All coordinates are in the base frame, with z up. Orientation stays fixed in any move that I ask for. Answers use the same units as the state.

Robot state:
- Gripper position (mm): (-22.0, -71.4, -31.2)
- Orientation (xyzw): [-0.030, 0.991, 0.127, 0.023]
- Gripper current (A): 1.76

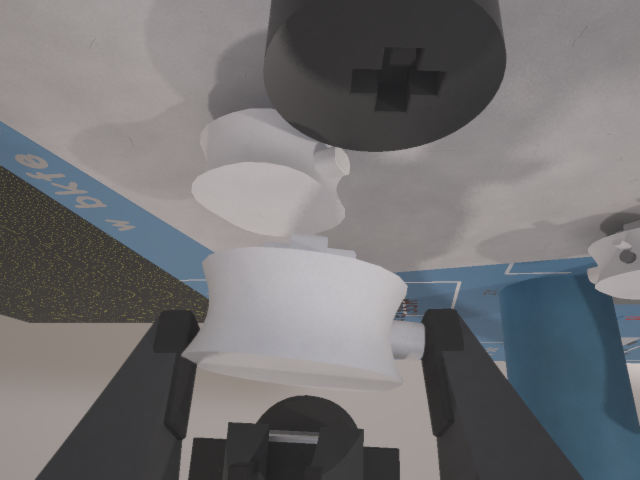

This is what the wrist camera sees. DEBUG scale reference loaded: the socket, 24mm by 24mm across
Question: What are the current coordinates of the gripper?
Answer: (-22.0, -71.4, -31.2)

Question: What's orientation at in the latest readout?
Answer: [-0.030, 0.991, 0.127, 0.023]

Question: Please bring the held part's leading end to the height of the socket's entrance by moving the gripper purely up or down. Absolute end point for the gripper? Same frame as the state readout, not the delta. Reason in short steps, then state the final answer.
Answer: Now at (-22.0, -71.4, -31.2)
Move by (0.0, 0.0, -43.1)
x: -22.0 + 0.0 = -22.0
y: -71.4 + 0.0 = -71.4
z: -31.2 - 43.1 = -74.3
So: (-22.0, -71.4, -74.3)
